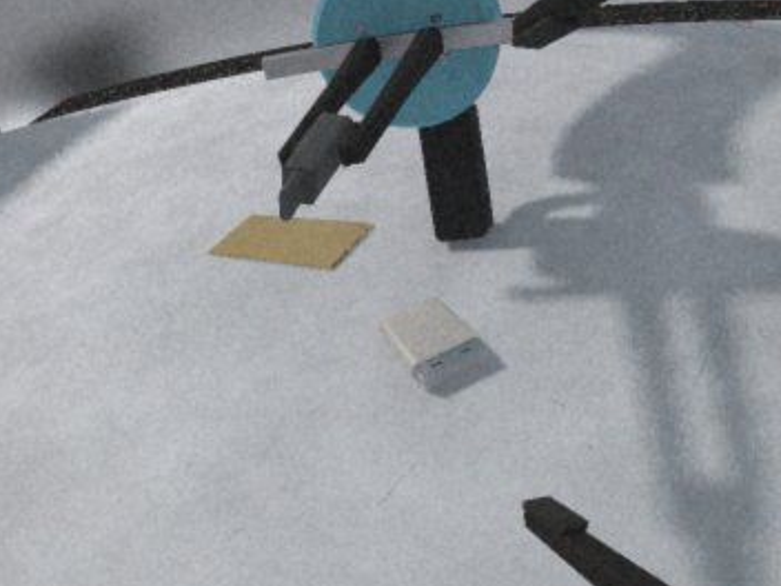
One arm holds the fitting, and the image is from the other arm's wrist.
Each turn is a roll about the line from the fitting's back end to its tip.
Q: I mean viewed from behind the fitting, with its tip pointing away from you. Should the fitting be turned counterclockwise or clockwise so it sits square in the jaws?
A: clockwise

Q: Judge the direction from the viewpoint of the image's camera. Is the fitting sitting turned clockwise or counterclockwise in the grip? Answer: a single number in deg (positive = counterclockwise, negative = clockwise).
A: -17

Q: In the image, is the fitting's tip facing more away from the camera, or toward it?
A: toward

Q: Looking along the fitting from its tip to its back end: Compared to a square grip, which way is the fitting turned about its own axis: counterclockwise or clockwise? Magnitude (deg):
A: clockwise, 17°
